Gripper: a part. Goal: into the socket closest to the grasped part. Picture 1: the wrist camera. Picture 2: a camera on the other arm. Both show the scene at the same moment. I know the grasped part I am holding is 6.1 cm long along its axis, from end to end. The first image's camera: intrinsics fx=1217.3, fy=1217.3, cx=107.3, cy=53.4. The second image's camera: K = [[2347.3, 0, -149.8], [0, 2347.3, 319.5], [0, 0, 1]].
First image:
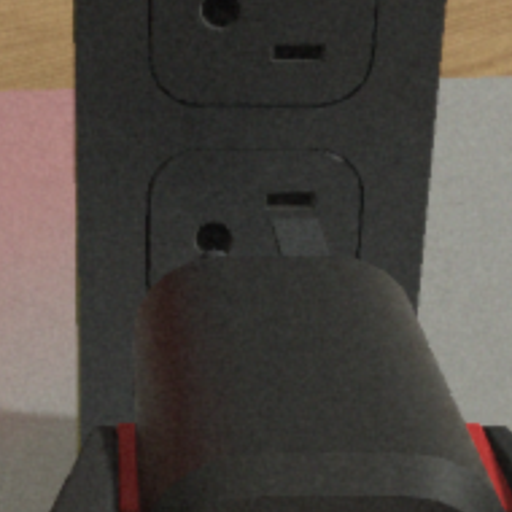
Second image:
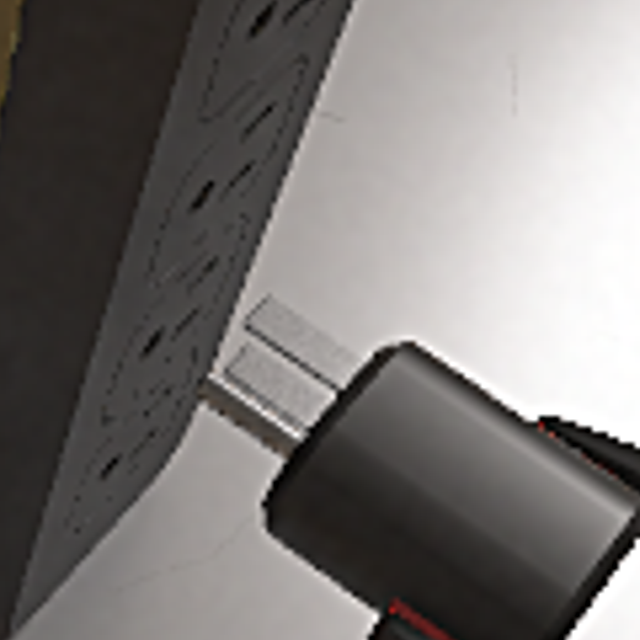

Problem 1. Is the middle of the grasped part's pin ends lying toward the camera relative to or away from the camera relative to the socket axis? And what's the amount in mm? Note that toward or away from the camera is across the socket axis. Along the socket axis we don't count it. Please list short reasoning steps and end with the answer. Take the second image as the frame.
The second image: tip at (224, 356), socket at (174, 320)
The first image: tip at (255, 263), socket at (253, 239)
Let g be the gap along the axis, d the offset away from the second image's camera, and s the offset downward in the second image
s ≈ 0.0 mm
In the second image it looks 8.9 mm out along the axis: 0.98 g + 0.2 d = 8.9
In the first image it looks 3.2 mm out along the axis: 0.47 g + 0.83 d + 0.3 s = 3.2
Solving: g = 9.4 mm, d = -1.5 mm
So: toward, 1.5 mm
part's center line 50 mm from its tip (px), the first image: (311, 501)
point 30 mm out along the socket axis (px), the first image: (280, 351)
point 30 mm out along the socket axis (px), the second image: (345, 440)
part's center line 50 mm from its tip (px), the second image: (521, 563)
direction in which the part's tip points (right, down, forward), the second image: [-0.77, -0.57, 0.30]
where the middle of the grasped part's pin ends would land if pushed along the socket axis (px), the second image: (172, 320)
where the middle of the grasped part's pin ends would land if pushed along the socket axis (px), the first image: (248, 232)
